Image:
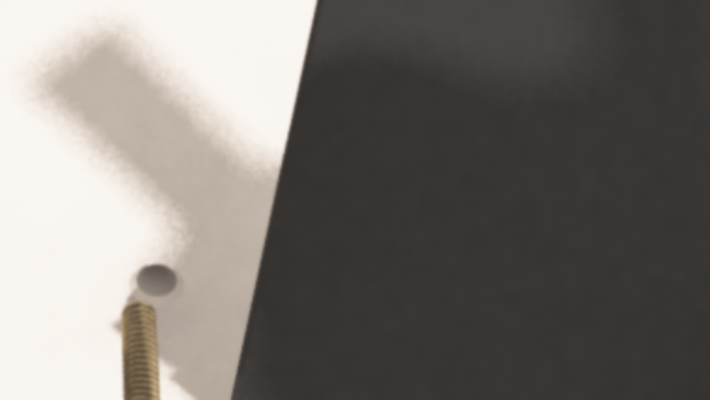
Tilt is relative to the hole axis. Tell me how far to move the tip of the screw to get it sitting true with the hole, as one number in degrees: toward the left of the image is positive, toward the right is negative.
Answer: -2°
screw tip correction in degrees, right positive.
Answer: 2
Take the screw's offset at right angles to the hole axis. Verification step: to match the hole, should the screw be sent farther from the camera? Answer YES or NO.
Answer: NO
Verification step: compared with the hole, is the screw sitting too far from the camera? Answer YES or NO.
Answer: YES
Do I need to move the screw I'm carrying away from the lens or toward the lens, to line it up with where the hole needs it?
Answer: I need to move it toward the lens.
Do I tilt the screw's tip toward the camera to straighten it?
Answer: No.
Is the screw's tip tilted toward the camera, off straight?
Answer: Yes.
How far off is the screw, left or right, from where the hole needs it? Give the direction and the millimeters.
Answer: 2.0 mm left
